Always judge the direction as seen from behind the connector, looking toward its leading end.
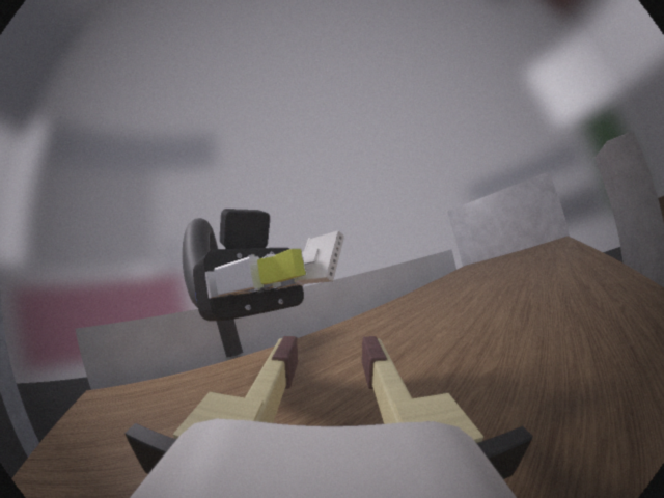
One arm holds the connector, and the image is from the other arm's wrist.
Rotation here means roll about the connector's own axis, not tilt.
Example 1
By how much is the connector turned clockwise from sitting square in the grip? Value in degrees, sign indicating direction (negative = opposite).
-31
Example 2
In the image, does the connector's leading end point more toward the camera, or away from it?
toward
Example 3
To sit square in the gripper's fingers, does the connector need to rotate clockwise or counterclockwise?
clockwise
